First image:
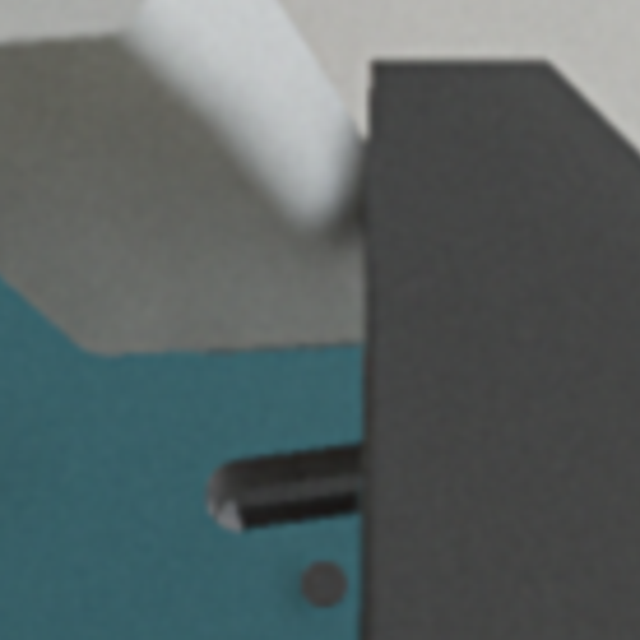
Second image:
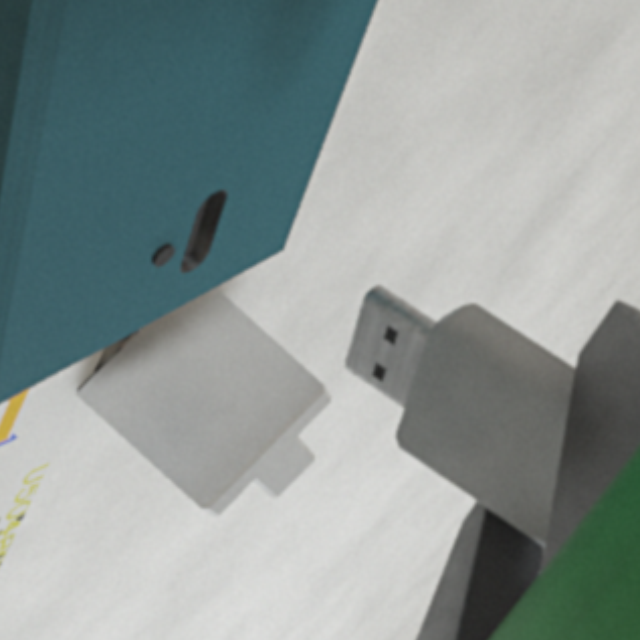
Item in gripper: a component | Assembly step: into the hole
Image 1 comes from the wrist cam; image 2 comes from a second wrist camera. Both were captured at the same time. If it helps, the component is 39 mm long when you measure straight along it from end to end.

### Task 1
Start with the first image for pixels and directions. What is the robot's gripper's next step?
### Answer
Tilt the component's tail end 11° to the right, pivoting on its leading end. Twist it 8° anticlockwise, as seen from its tail end. Move the component 0.6 mm to the right and 3.5 mm toward the bottom of the picture. Then push it straight in.
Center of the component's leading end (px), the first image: (283, 321)
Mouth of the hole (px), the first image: (310, 484)
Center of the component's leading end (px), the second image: (361, 326)
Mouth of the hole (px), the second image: (203, 232)
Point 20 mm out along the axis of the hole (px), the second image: (393, 403)
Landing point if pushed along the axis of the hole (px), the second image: (236, 214)
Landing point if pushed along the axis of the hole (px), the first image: (296, 405)
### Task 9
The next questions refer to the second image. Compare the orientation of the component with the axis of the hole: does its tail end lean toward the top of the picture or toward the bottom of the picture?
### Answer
Up
